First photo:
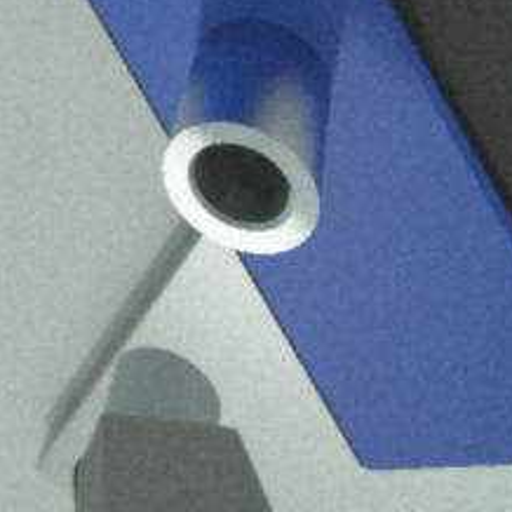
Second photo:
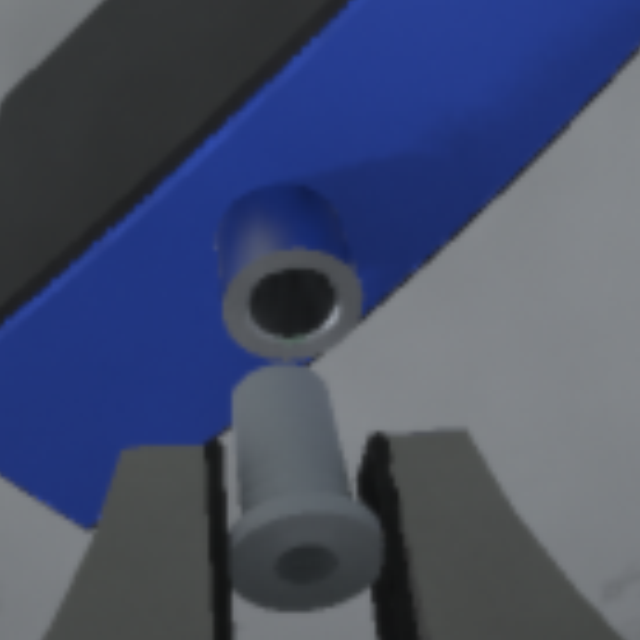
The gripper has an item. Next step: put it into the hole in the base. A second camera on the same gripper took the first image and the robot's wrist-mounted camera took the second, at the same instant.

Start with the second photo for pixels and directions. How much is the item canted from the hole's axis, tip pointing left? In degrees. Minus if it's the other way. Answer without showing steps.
0
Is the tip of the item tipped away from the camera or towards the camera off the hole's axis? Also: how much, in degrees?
0°
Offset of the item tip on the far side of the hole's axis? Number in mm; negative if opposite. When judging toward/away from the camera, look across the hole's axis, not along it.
-2
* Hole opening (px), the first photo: [239, 188]
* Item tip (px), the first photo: [166, 390]
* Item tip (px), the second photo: [280, 400]
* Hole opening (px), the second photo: [293, 306]
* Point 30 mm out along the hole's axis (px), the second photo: [338, 532]
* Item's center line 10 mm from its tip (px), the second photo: [293, 484]
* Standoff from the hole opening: 16 mm
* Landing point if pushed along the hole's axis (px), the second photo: [263, 292]
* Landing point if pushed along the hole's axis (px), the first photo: [209, 200]
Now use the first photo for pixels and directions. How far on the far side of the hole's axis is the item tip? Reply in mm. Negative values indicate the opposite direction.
2
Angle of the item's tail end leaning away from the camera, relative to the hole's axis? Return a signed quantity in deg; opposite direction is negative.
0
